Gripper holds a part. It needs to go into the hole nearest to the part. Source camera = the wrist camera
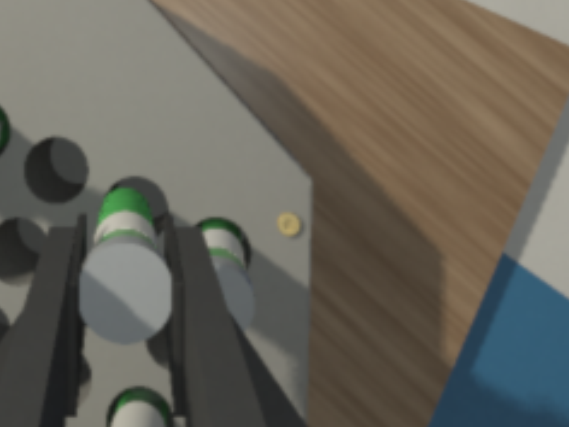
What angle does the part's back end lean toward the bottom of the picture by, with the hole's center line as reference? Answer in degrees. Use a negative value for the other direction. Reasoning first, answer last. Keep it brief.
Tip at (125, 213)
50 mm back along its center line: (125, 261)
If it were straight, that would be at (92, 269)
The difference has a component of 9.1 px toward the top of the picture
At about 6.47 px/mm, that's 9.1 / 6.47 = 1.4 mm
Its back end leans asin(1.4 / 50) = 2° that way, so its tip points toward the bottom of the picture
=> -2

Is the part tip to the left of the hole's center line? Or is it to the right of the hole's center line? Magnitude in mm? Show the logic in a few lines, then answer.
Tip at (125, 213), hole at (135, 210)
Gap along the axis ≈ 2.9 mm
Pushed straight in, it lands at (126, 211)
Its miss has a component of 8.6 px to the left
Scale that way ≈ 4.53 px/mm
Offset = 8.6 / 4.53 = 1.9 mm
=> left, 1.9 mm

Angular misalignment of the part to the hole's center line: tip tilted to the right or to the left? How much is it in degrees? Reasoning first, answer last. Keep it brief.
Tip at (125, 213)
50 mm back along its center line: (125, 261)
If it were straight, that would be at (92, 269)
The difference has a component of 33.0 px to the right
At about 6.18 px/mm, that's 33.0 / 6.18 = 5.3 mm
Its back end leans asin(5.3 / 50) = 6° that way, so its tip points to the left
=> left, 6°
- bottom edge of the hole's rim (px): (135, 245)
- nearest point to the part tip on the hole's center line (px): (134, 212)
